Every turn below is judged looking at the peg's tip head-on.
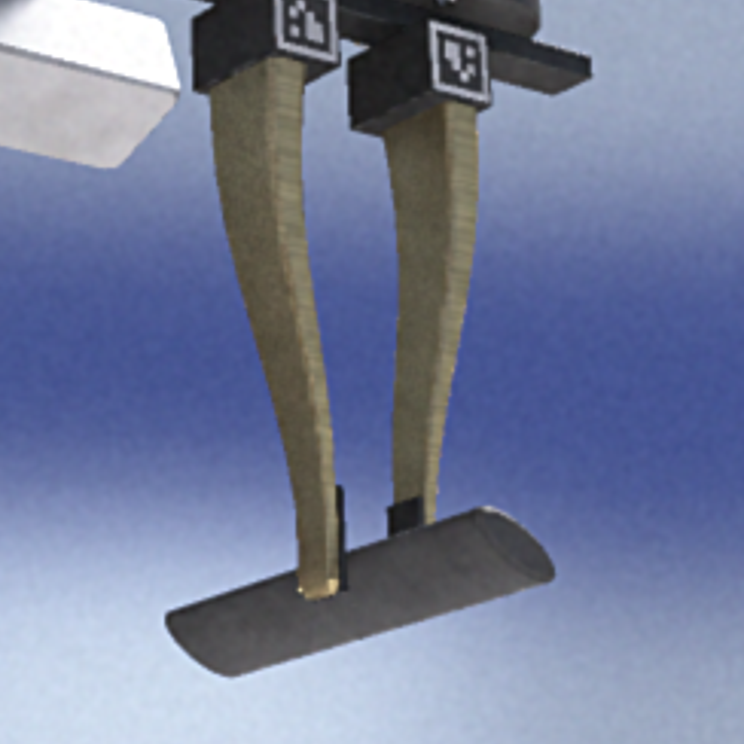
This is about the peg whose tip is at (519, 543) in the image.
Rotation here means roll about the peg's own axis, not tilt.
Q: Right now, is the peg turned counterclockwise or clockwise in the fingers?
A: clockwise
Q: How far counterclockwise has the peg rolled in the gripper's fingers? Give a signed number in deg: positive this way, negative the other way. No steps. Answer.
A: -31
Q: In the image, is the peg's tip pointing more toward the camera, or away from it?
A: toward
